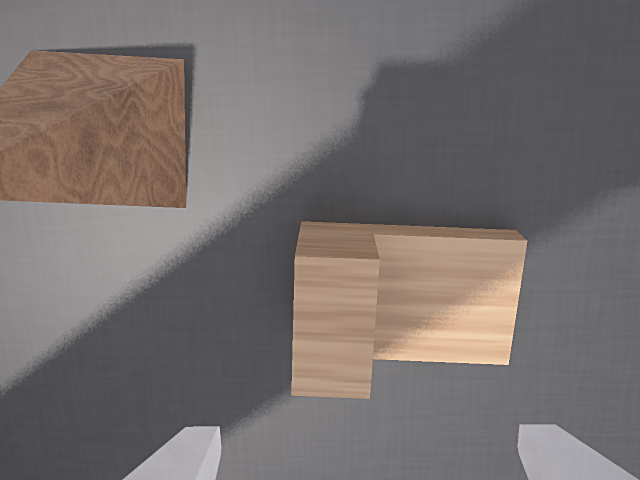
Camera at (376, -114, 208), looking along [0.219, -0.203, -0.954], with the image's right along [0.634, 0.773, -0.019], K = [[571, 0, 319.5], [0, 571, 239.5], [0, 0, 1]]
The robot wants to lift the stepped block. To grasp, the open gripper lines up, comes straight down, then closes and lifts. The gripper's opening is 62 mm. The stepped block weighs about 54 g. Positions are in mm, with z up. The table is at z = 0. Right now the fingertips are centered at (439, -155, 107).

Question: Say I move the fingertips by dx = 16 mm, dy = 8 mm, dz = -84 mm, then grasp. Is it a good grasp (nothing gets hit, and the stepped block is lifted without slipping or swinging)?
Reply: No.
